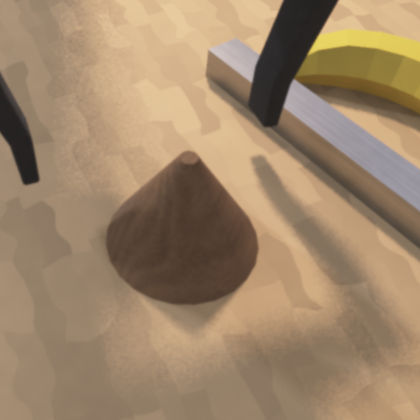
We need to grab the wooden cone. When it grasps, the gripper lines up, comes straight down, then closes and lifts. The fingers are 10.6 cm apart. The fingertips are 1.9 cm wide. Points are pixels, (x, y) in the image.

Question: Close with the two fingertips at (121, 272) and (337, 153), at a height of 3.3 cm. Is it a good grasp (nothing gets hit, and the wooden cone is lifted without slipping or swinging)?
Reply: No
